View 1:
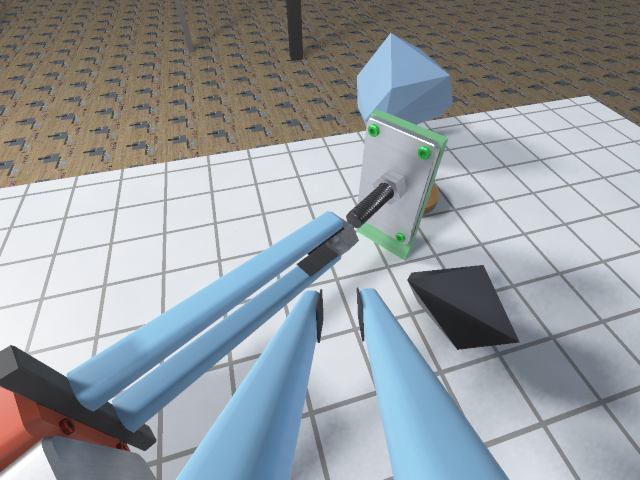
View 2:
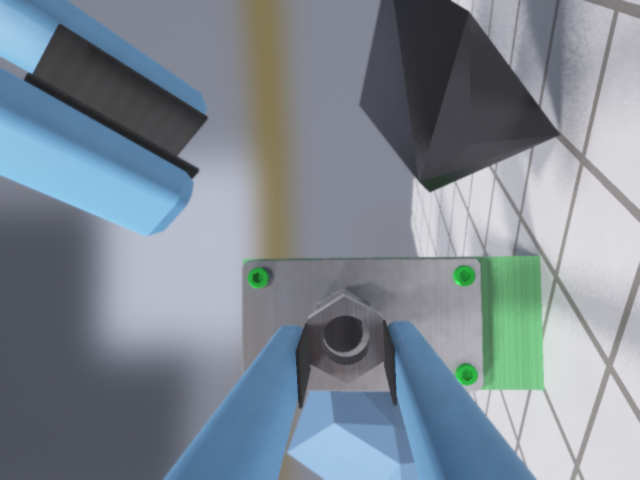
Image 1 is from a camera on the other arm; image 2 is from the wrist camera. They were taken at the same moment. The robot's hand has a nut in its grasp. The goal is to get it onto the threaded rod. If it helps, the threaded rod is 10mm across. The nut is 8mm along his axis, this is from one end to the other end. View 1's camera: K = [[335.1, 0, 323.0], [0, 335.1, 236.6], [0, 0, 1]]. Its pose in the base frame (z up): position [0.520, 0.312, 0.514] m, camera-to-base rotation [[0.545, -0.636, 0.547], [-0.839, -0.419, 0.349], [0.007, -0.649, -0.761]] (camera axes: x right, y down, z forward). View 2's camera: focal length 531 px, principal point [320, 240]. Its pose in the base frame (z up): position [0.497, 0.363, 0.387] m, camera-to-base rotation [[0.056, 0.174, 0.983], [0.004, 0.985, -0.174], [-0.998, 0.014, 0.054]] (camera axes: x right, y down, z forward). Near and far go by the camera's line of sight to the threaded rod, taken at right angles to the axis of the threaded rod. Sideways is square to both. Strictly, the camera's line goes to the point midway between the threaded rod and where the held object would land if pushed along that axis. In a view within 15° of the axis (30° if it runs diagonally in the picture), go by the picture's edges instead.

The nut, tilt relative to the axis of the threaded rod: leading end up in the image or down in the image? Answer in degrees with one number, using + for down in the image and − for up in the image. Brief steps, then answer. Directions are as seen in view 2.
Leading end at [345, 333]
10 mm back along its center line: [345, 341]
If it were straight, that would be at [345, 339]
The difference has a component of 1.6 px down in the image
At about 4.83 px/mm, that's 1.6 / 4.83 = 0.3 mm
Its back end leans asin(0.3 / 10) = 2° that way, so its leading end points up in the image
Final answer: -2
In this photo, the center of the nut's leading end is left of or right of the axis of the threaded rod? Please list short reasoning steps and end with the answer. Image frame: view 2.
Leading end at [345, 333], threaded rod at [342, 333]
Gap along the axis ≈ 7.8 mm
Pushed straight on, it lands at [345, 329]
Its miss has a component of 3.2 px right
Scale that way ≈ 4.14 px/mm
Offset = 3.2 / 4.14 = 0.8 mm
Final answer: Right
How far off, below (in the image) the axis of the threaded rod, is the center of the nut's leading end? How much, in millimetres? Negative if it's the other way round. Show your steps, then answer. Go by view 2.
Leading end at [345, 333], threaded rod at [342, 333]
Gap along the axis ≈ 7.8 mm
Pushed straight on, it lands at [345, 329]
Its miss has a component of 3.5 px up in the image
Scale that way ≈ 4.16 px/mm
Offset = 3.5 / 4.16 = 0.8 mm
Final answer: -0.8
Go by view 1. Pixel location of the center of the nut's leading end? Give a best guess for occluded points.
[345, 231]
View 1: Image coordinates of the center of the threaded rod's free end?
[353, 220]
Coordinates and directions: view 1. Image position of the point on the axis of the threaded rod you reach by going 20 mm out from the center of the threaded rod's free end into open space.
[328, 243]
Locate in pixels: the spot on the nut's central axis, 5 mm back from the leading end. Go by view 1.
[338, 236]
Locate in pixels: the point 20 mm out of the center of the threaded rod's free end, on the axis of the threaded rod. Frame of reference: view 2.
[341, 345]
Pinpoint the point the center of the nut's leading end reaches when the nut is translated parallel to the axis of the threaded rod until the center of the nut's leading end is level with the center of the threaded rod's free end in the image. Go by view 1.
[354, 222]
